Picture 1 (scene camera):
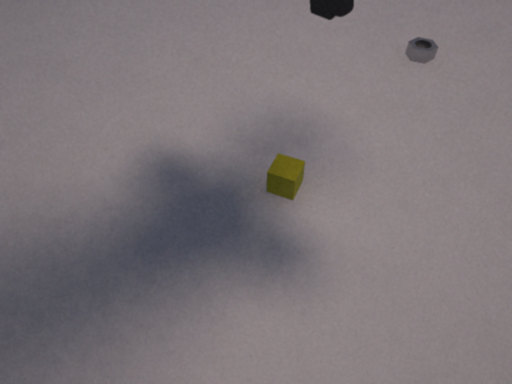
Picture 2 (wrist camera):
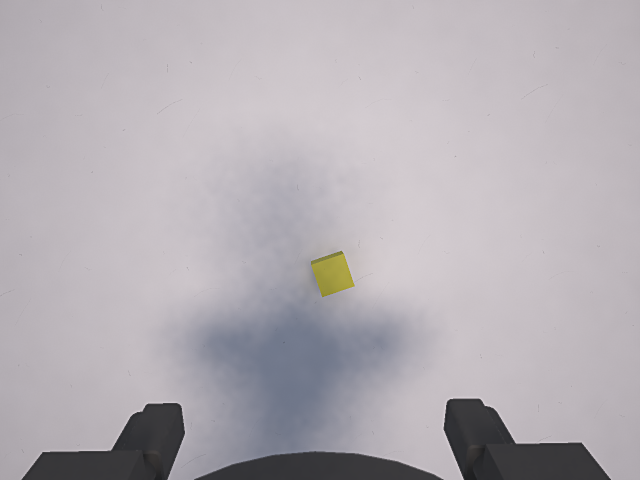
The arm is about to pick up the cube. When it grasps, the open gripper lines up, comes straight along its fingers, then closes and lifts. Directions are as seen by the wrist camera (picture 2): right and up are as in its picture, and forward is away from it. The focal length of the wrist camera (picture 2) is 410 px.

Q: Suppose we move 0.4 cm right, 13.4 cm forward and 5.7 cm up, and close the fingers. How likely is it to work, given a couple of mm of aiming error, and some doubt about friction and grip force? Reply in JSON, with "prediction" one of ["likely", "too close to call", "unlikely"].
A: {"prediction": "unlikely"}
